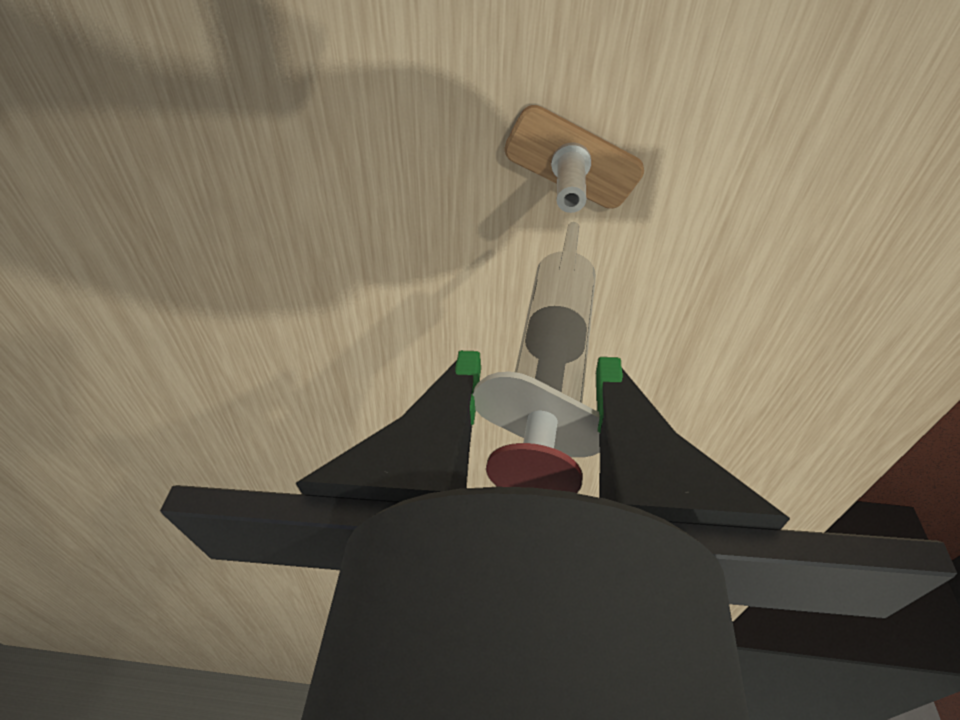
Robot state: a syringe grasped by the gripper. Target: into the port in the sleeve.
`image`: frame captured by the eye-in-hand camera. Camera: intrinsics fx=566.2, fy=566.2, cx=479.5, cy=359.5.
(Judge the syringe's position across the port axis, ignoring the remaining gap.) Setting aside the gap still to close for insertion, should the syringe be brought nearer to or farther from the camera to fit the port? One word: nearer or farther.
nearer
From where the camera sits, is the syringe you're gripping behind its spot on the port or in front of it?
Behind
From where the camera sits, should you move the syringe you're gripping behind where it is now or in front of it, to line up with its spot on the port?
In front
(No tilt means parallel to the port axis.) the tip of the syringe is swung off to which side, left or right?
right
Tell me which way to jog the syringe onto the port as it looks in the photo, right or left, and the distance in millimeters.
Left, 0.6 millimeters
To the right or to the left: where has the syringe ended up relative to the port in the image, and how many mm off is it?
To the right, 0.6 mm
